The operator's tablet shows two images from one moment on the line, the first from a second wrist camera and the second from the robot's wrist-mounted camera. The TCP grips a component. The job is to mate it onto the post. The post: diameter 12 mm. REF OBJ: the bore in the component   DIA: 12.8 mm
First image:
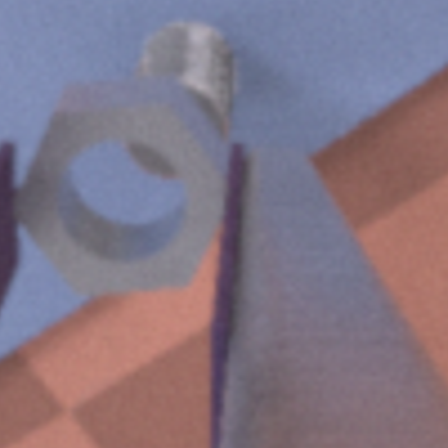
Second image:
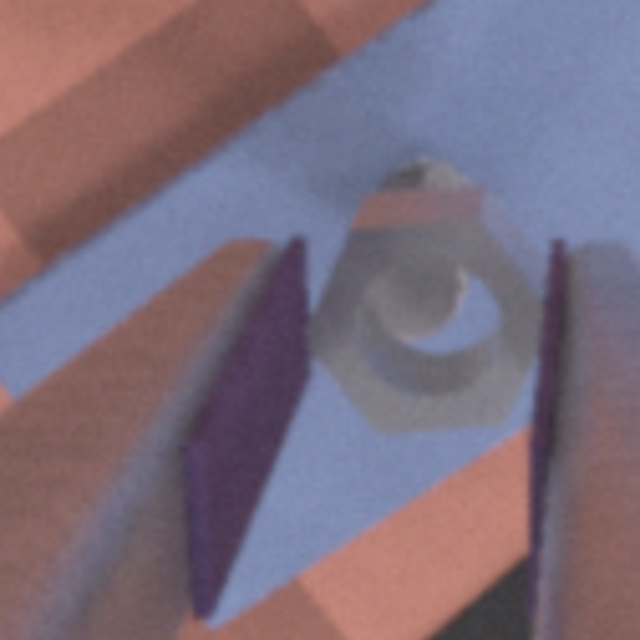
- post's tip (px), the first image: (173, 130)
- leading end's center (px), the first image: (131, 167)
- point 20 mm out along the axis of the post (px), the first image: (158, 197)
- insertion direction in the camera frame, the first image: [-0.01, -0.31, 0.95]
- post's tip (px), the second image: (404, 285)
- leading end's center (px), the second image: (439, 288)
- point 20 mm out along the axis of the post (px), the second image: (378, 364)
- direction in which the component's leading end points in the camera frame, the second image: [-0.01, -0.30, 0.95]
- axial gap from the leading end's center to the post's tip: 6.2 mm
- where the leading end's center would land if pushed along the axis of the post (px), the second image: (444, 265)
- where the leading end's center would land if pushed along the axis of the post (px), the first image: (137, 147)
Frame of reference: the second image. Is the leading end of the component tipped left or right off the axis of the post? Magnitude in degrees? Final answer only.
right, 0.1 degrees
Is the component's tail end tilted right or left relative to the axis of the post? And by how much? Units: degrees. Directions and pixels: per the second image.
left, 0.1 degrees
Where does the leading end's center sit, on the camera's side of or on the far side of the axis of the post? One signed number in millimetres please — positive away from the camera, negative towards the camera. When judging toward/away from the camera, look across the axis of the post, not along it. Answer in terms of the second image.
-3.0
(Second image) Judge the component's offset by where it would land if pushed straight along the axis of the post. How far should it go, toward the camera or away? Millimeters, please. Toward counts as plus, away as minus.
-3.0 mm
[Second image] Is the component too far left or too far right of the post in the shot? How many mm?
Right, 3.2 mm
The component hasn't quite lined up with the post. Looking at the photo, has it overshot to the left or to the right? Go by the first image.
It has overshot to the left.
